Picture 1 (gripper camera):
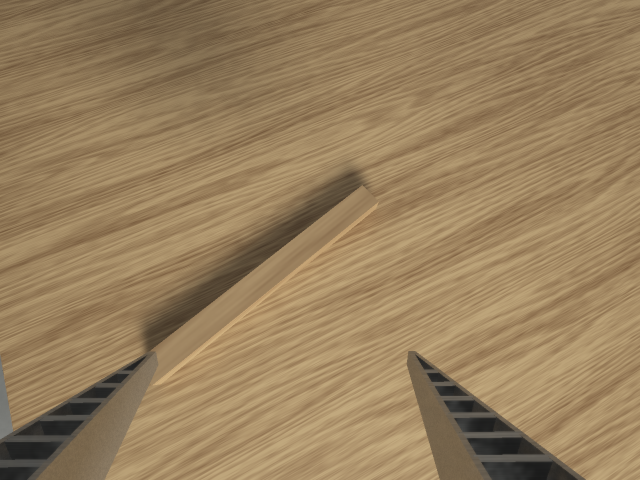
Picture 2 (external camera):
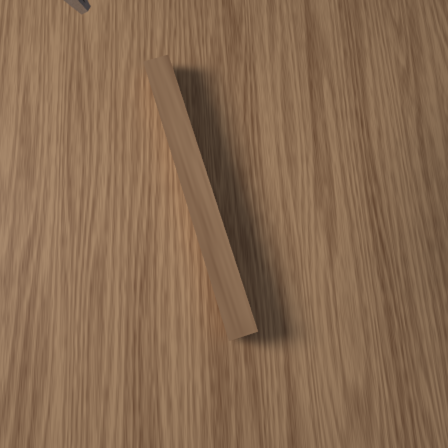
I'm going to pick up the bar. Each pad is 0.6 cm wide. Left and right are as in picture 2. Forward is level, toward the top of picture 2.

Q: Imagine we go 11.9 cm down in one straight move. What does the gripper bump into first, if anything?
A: The table
